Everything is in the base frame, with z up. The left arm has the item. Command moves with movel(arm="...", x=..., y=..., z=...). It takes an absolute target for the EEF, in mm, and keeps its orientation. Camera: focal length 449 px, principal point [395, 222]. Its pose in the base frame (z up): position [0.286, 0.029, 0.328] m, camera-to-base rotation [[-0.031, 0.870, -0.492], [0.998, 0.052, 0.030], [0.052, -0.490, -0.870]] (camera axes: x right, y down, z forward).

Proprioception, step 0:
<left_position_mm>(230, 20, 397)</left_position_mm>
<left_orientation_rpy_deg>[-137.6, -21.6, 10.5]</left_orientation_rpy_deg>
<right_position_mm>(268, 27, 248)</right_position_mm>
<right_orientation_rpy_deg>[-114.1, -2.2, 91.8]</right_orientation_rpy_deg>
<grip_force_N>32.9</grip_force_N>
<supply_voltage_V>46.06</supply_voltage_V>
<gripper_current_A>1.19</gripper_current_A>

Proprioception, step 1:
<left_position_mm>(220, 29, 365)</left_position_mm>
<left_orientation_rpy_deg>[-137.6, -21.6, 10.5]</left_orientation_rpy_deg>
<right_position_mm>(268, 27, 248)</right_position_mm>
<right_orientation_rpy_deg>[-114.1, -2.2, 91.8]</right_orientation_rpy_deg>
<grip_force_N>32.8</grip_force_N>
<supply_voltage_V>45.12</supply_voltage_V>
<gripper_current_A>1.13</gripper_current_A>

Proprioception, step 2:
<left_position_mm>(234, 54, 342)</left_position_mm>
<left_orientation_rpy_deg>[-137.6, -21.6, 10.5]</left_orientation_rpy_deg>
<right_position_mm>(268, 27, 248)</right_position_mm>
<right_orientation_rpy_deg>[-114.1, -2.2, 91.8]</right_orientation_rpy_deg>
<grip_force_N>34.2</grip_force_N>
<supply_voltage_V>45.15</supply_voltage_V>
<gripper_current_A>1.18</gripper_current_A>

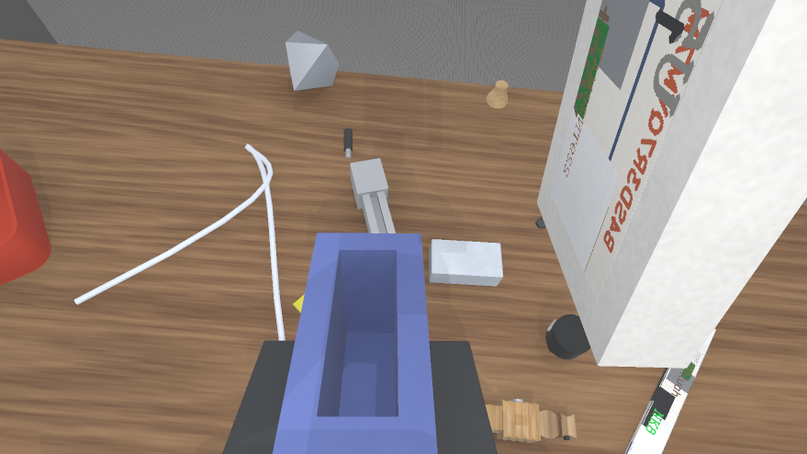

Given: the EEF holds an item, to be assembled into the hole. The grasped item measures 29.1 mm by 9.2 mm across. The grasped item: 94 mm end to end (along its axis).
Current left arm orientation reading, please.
[-137.6, -21.6, 10.5]
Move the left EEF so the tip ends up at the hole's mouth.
movel(arm="left", x=238, y=24, z=330)
